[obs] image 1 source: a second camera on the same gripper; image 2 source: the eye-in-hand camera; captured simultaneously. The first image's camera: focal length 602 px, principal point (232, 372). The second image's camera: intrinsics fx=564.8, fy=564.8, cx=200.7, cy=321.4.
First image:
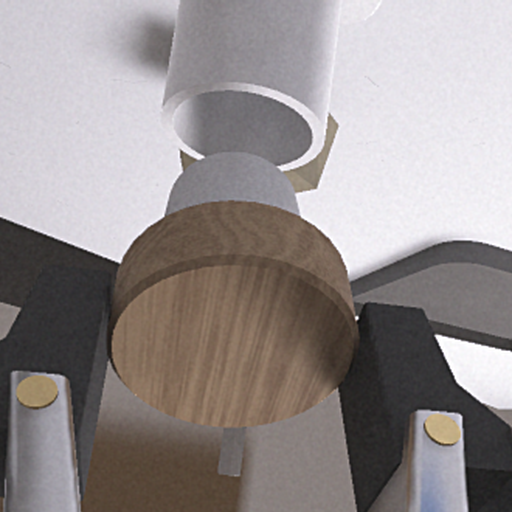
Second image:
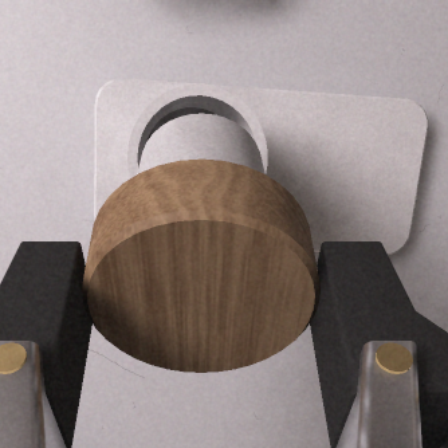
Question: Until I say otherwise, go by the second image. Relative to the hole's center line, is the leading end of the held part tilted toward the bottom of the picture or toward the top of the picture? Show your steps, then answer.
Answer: Leading end at (201, 169)
30 mm back along its center line: (201, 272)
If it were straight, that would be at (211, 175)
The difference has a component of 100.5 px toward the bottom of the picture
At about 6.16 px/mm, that's 100.5 / 6.16 = 16.3 mm
Its back end leans asin(16.3 / 30) = 33° that way, so its leading end points toward the top of the picture
=> up
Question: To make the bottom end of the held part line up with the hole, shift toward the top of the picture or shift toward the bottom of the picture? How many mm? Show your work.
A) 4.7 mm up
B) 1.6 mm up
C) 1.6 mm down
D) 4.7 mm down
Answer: Leading end at (201, 169), hole at (198, 160)
Gap along the axis ≈ 17.0 mm
Pushed straight in, it lands at (197, 167)
Its miss has a component of 7.2 px toward the bottom of the picture
Scale that way ≈ 4.43 px/mm
Offset = 7.2 / 4.43 = 1.6 mm
=> B
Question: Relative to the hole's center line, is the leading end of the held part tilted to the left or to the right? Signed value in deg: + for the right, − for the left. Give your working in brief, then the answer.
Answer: Leading end at (201, 169)
30 mm back along its center line: (201, 272)
If it were straight, that would be at (211, 175)
The difference has a component of 8.1 px to the left
At about 6.11 px/mm, that's 8.1 / 6.11 = 1.3 mm
Its back end leans asin(1.3 / 30) = 2° that way, so its leading end points to the right
=> 2
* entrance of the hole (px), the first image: (242, 133)
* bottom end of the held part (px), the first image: (232, 211)
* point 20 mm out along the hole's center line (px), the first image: (228, 228)
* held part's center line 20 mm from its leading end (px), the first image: (232, 279)
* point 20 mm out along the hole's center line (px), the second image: (202, 161)
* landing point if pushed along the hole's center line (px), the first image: (244, 129)
